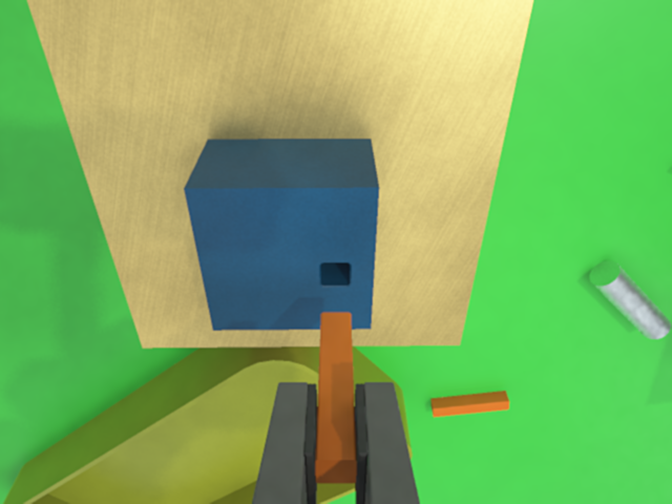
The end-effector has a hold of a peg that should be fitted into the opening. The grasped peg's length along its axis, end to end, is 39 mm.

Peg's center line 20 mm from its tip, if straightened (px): (337, 391)
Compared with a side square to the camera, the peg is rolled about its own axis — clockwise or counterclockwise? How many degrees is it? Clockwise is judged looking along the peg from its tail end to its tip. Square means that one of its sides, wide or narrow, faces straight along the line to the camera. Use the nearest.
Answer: 0.0°
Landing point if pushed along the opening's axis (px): (335, 279)
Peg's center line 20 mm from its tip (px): (336, 389)
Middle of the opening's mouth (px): (335, 275)
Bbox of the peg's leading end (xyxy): [320, 312, 351, 334]
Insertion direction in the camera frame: [-0.01, -0.59, 0.81]
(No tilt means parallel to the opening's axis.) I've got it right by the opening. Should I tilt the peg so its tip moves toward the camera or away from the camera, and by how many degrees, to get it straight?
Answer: Tip toward the camera, 2.6°
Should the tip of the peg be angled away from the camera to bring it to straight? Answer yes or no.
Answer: no
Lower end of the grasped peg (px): (336, 323)
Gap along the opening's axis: 16.6 mm
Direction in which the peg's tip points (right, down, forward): [0.00, -0.55, 0.83]
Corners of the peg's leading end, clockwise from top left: (320, 312), (351, 312), (350, 334), (321, 334)
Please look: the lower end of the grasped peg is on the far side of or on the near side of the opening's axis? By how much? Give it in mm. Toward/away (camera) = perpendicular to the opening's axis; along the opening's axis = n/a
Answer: 1.6 mm to the far side
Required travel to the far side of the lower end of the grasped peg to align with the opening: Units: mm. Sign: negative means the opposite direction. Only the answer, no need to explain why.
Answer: -1.6
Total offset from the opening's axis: 1.6 mm
